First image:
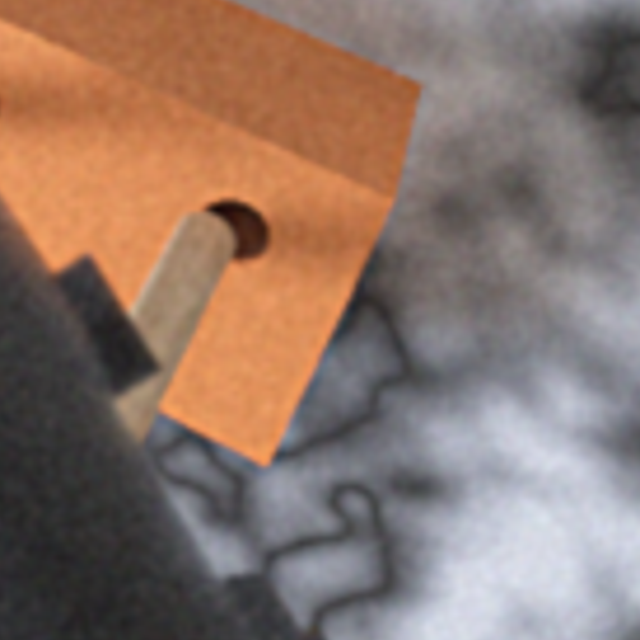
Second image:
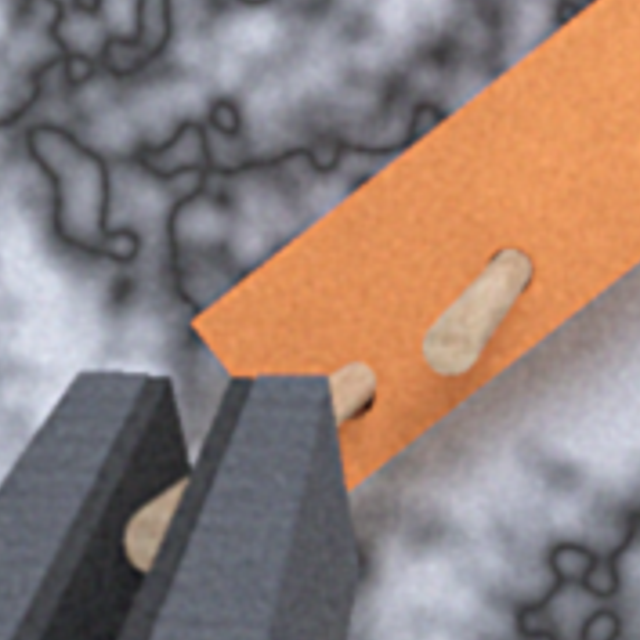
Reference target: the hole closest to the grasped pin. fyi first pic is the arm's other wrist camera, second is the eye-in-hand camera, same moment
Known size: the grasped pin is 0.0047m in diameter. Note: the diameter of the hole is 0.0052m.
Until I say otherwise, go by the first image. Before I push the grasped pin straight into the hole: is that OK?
Not yet. Swing the grasped pin's tail end 2° toward the viewer, pivoting on its tip. Move the grasped pin 2 mm to the right and 1 mm toward the viewer. Then guide it straight in.
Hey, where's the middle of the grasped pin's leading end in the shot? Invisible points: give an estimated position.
(205, 238)
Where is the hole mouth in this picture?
(234, 231)
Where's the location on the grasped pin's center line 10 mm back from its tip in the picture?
(171, 304)
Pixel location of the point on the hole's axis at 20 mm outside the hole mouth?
(177, 368)
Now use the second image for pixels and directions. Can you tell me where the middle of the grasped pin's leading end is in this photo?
(355, 383)
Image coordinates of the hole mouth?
(351, 397)
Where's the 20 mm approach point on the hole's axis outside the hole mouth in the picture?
(301, 448)
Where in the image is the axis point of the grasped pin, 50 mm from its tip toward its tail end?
(195, 509)
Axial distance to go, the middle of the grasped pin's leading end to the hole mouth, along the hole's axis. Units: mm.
1 mm
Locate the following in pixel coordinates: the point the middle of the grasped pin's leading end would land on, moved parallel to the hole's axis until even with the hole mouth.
(358, 380)
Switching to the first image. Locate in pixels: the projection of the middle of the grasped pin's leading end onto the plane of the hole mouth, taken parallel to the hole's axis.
(208, 231)
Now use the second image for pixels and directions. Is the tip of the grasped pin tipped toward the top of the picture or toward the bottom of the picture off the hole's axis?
down
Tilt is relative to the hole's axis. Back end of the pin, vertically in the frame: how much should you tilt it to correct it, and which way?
3°, down
